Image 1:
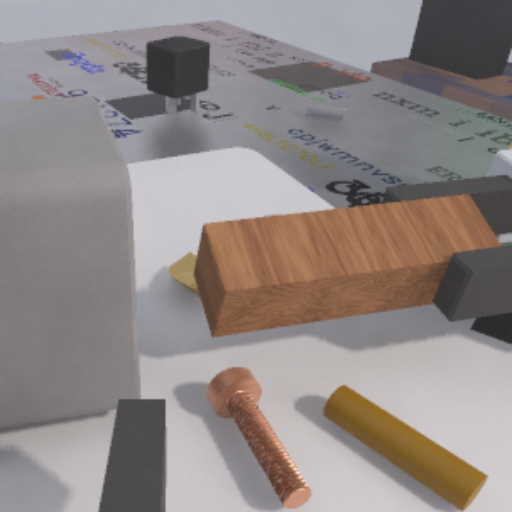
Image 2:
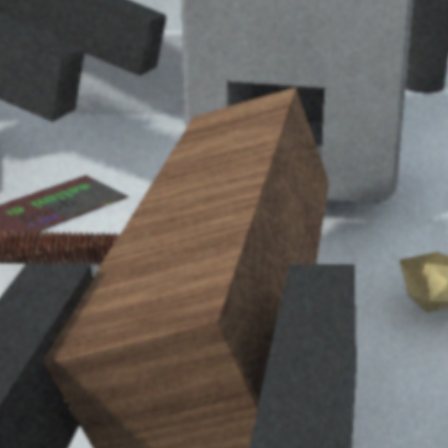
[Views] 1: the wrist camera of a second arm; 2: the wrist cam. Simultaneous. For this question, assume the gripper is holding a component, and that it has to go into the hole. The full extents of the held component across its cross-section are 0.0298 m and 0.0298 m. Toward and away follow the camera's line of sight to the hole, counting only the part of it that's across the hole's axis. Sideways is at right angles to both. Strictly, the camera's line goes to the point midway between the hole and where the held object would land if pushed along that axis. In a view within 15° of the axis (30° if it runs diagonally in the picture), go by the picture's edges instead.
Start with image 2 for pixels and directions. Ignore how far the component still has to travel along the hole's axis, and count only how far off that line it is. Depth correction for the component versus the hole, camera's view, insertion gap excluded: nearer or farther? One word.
farther

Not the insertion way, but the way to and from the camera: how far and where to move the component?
6.3 mm farther from the camera

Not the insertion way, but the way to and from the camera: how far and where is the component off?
6.3 mm too close to the camera

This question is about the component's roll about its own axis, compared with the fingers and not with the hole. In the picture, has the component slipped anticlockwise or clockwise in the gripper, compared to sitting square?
anticlockwise

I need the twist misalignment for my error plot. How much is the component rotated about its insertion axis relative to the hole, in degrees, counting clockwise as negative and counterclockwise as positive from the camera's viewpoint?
20°

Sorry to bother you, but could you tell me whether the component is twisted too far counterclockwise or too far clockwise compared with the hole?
Counterclockwise
